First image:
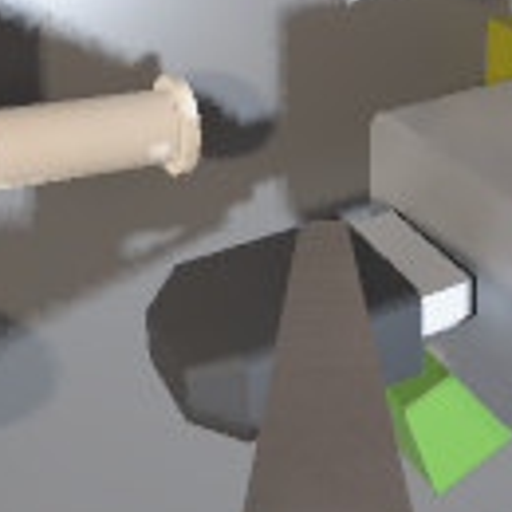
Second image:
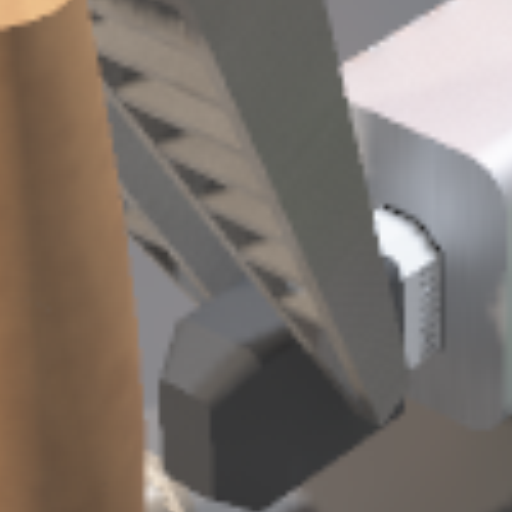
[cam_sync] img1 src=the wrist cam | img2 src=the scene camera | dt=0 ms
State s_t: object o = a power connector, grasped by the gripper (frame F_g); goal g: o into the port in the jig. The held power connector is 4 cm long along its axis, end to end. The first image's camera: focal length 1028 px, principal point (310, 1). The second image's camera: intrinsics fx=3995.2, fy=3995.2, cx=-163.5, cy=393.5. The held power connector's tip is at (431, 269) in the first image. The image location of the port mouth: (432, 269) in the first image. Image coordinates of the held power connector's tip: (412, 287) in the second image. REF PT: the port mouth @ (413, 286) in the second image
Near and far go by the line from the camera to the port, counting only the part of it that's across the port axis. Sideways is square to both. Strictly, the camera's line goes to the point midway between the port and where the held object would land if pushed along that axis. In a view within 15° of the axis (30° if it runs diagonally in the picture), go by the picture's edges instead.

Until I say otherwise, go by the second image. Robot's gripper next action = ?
It's lined up and straight, so slide it straight in.
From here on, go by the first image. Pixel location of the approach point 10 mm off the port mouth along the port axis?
(372, 290)
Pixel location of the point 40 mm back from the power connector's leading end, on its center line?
(167, 364)
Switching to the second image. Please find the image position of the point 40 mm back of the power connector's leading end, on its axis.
(186, 439)
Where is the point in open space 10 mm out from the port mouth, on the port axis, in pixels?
(358, 323)
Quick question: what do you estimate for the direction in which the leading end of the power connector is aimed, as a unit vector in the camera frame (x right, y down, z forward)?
[0.73, -0.45, 0.51]
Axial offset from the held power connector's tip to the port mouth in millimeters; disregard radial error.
0.2 mm
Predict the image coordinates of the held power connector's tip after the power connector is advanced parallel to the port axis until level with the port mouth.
(413, 286)
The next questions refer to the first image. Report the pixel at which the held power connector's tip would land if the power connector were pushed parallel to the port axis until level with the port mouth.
(432, 269)
